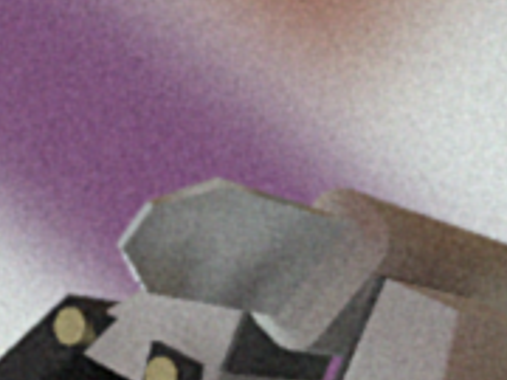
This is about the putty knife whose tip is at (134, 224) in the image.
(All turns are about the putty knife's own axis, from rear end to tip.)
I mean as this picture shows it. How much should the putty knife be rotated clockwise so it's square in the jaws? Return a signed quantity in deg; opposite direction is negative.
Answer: -18

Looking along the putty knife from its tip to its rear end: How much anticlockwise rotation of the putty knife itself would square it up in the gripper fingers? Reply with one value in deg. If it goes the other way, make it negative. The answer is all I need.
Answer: 18

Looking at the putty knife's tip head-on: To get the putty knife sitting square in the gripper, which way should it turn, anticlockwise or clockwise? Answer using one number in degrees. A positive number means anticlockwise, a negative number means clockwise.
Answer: 18
